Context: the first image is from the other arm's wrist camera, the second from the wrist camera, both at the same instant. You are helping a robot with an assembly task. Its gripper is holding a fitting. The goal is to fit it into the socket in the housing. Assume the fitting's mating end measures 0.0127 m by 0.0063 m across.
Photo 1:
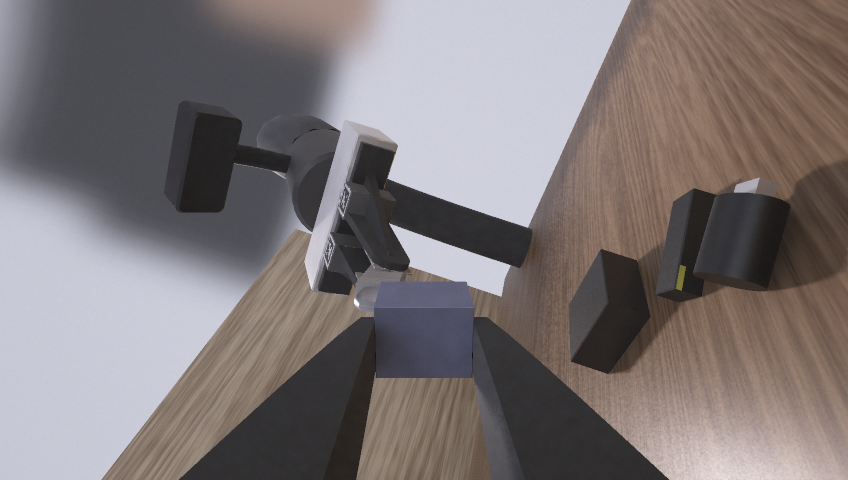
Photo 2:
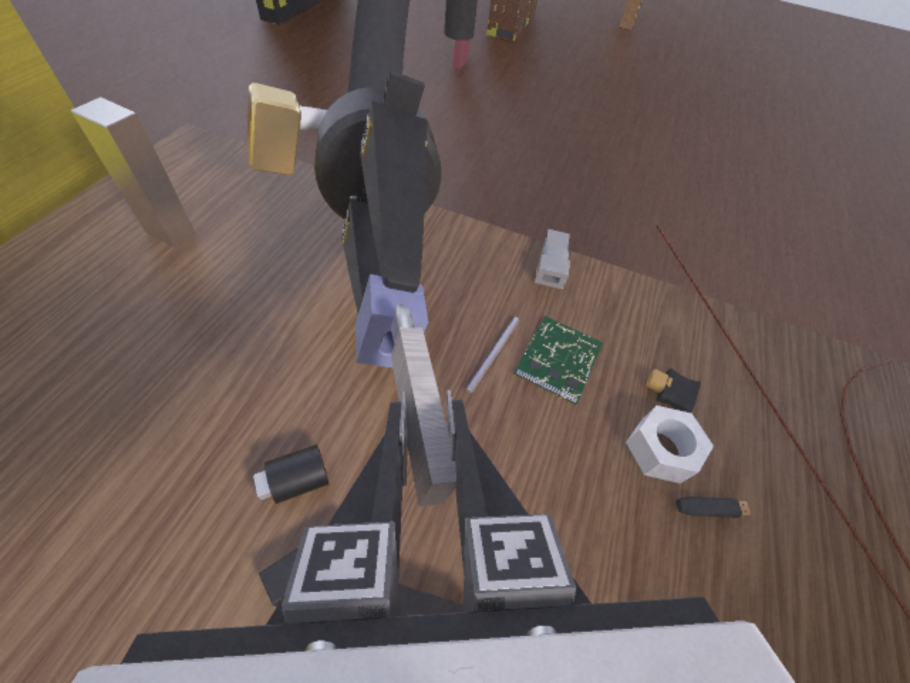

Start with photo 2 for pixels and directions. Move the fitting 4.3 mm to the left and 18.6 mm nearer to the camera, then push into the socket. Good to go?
No. That move goes the wrong way. Swing the fitting's rear end 5° to the left and 4° nearer to the camera, pivoting on its tip. Twist it 5° clockwise, as seen from its rear end. Move the fitting 4.3 mm to the left and 18.6 mm further from the camera. Then push it straight in.

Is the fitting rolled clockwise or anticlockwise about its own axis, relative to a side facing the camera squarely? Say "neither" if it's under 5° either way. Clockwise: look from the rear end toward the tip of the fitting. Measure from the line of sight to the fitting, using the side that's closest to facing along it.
Clockwise

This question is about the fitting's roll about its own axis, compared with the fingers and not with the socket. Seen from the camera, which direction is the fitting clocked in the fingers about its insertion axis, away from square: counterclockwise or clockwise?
clockwise

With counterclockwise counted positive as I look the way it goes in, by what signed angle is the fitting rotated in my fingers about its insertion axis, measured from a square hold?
-15°
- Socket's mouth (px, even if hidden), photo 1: (424, 312)
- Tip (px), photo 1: (369, 306)
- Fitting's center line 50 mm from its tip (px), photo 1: (386, 276)
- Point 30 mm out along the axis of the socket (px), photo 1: (424, 285)
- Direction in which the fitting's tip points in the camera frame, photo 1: [-0.03, 0.13, -0.99]
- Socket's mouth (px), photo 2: (391, 343)
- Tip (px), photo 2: (399, 311)
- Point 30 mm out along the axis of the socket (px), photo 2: (395, 403)
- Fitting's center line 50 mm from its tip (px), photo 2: (424, 426)
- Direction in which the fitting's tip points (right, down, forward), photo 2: [-0.23, -0.77, 0.59]
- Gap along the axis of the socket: 1.1 mm
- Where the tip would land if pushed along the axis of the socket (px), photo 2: (399, 308)
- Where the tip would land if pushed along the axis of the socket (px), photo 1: (368, 307)
